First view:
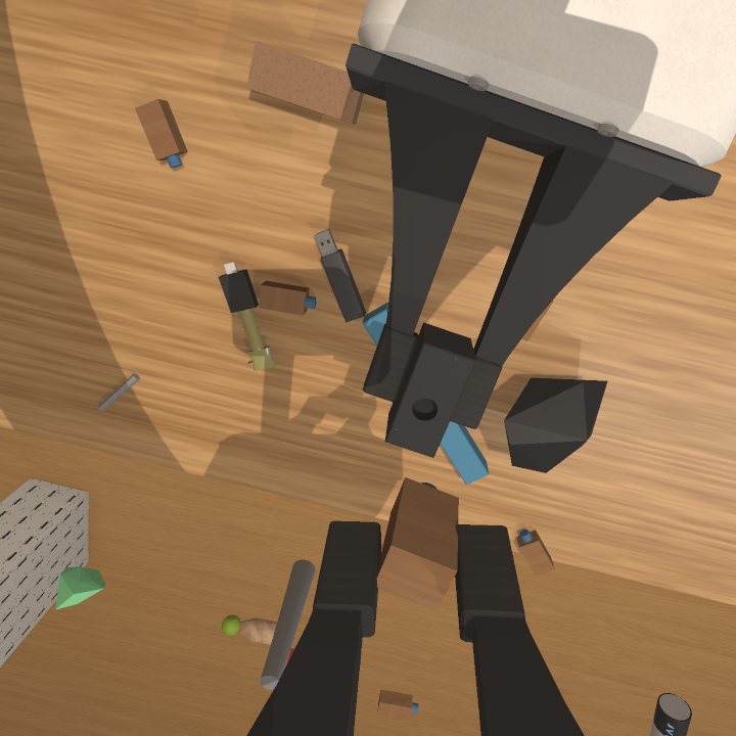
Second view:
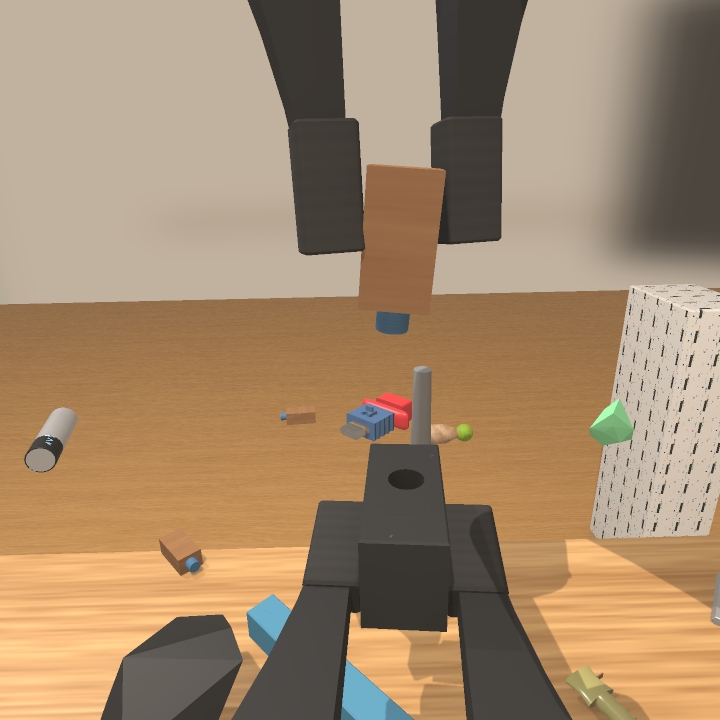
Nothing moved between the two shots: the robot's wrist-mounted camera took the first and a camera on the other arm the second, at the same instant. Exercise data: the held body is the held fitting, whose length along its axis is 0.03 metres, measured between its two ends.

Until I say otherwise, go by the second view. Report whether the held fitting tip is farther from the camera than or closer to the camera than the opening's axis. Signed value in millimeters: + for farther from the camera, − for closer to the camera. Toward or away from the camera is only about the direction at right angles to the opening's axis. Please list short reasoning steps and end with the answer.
The second view: leading end at [391, 329], opening at [406, 479]
The first view: leading end at [425, 493], opening at [424, 409]
Let g be the gap along the axis, d the offset away from the second view's camera, and s the offset to the right in the second view
s ≈ -2.8 mm
In the second view it looks 28.6 mm out along the axis: 0.84 g + 0.55 d + 0.01 s = 28.6
In the first view it looks 20.4 mm out along the axis: 0.45 g + 0.84 d - 0.31 s = 20.4
Solving: g = 29.0 mm, d = 7.7 mm
So: 7.7
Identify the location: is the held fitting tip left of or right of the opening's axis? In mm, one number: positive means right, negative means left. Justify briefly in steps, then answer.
Leading end at [391, 329], opening at [406, 479]
Gap along the axis ≈ 29.1 mm
Pushed straight in, it lands at [392, 458]
Its miss has a component of 13.6 px left
Scale that way ≈ 4.81 px/mm
Offset = 13.6 / 4.81 = 2.8 mm
So: -2.8
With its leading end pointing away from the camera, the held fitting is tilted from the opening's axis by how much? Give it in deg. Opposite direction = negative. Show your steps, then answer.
If it were straight, the held fitting would be seen about 73° from end-on
It's seen about 71° from end-on
Its back end leans 73 - 71 = 2° closer to the camera, so its leading end points farther from the camera
So: 2
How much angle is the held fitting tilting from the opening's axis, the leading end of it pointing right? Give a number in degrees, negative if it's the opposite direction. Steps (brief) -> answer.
Leading end at [391, 329]
20 mm back along its center line: [401, 225]
If it were straight, that would be at [391, 224]
The difference has a component of 9.9 px right
At about 5.5 px/mm, that's 9.9 / 5.5 = 1.8 mm
Its back end leans asin(1.8 / 20) = 5° that way, so its leading end points left
So: -5
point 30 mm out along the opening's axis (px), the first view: [425, 466]
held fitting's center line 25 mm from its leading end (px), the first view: [416, 561]
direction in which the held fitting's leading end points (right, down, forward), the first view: [0.17, -0.32, 0.93]
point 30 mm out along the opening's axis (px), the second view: [406, 337]
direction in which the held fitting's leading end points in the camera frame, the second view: [-0.06, 0.92, 0.38]
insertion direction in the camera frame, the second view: [0.03, 0.94, 0.35]
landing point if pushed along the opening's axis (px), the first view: [425, 434]
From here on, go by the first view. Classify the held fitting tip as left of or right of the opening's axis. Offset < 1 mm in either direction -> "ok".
ok
